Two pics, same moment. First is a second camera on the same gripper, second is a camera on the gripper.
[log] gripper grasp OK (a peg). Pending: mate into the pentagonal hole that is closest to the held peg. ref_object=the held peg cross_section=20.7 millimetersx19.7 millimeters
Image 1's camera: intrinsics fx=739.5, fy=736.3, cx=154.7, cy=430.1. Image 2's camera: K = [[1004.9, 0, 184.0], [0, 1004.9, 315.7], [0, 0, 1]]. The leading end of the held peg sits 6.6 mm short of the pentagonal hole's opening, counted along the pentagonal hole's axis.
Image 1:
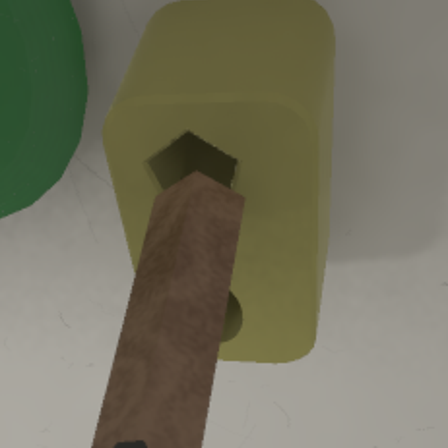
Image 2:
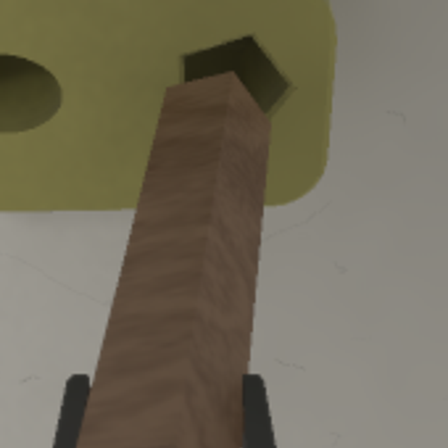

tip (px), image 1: (201, 208)
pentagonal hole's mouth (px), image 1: (193, 177)
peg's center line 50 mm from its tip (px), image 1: (162, 390)
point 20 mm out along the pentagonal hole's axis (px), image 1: (175, 233)
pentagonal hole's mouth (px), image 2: (231, 89)
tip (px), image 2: (213, 120)
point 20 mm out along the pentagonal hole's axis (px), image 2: (235, 144)
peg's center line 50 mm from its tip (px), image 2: (183, 292)
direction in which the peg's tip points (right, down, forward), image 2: [0.11, -0.67, 0.74]
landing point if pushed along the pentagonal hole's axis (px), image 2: (212, 102)
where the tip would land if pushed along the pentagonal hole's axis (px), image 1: (206, 190)

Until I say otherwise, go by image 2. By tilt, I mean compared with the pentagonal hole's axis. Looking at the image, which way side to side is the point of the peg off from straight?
Right

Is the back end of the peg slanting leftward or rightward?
It slants leftward.

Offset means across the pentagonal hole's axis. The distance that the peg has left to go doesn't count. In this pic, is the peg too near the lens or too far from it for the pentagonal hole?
Too far

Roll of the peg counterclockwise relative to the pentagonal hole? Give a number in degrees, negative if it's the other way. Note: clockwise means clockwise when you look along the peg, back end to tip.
-1.6
